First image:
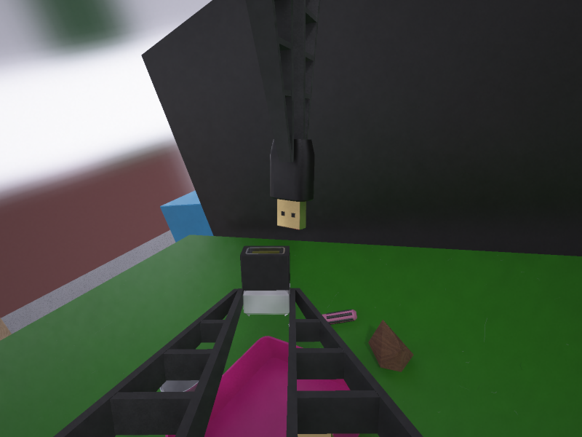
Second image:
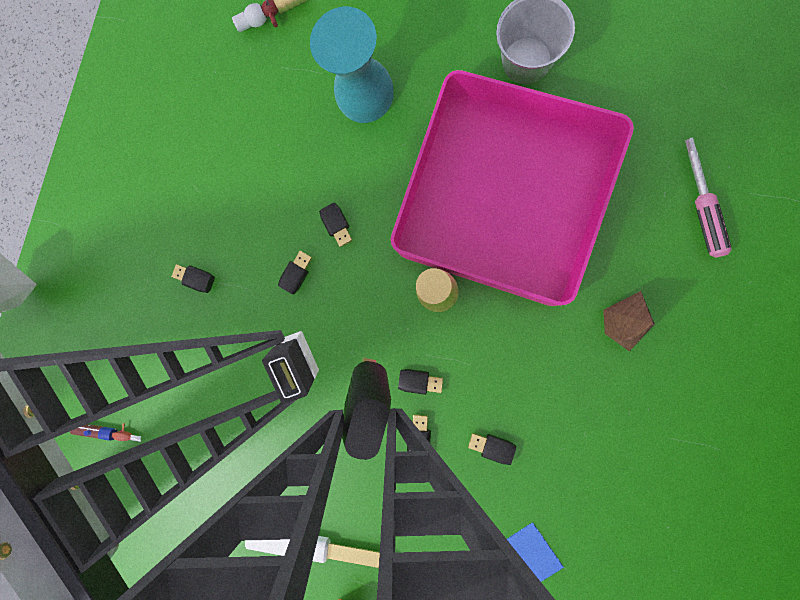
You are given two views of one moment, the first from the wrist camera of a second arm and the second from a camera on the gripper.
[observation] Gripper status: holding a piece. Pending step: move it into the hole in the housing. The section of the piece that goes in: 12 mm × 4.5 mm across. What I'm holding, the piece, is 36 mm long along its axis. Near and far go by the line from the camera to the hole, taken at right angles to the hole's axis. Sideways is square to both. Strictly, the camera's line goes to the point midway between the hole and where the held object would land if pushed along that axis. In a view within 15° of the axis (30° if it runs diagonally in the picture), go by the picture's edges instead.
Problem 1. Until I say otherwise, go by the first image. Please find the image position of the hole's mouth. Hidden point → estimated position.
(265, 250)
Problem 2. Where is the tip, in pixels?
(291, 226)
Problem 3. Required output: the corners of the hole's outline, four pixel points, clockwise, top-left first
(248, 248), (283, 247), (283, 253), (246, 253)
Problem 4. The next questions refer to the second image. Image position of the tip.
(365, 375)
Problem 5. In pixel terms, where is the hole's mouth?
(284, 377)
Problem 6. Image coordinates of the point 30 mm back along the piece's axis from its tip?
(366, 419)
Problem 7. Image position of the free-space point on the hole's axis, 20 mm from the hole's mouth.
(267, 405)
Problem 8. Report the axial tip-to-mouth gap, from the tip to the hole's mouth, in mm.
0 mm
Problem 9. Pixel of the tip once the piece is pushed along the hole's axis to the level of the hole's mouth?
(365, 375)
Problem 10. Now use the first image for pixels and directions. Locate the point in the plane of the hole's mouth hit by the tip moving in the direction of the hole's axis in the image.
(291, 227)
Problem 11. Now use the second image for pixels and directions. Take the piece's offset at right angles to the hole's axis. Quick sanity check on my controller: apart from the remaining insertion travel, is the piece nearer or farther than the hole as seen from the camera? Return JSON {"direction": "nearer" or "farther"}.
{"direction": "nearer"}
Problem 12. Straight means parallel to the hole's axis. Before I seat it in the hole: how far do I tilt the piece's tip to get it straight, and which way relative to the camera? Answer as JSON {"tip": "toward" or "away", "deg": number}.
{"tip": "toward", "deg": 2}
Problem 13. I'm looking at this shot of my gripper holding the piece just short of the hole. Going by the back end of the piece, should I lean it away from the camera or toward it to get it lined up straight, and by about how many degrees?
Away from the camera, 2°
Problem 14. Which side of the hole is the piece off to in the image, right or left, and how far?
Right, 24 mm
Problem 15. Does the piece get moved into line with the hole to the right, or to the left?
left
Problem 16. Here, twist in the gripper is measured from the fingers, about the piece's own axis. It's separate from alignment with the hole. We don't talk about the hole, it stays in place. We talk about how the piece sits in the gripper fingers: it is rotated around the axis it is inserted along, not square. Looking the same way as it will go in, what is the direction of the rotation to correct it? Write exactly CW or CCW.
CCW
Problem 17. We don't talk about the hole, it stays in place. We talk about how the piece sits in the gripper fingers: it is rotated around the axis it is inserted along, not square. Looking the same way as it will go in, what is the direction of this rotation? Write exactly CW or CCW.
CW
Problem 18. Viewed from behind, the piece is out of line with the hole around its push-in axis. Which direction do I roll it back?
Counterclockwise
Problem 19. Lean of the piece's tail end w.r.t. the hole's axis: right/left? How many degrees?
right, 4°
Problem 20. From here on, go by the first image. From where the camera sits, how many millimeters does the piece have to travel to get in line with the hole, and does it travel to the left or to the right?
10 mm, to the left
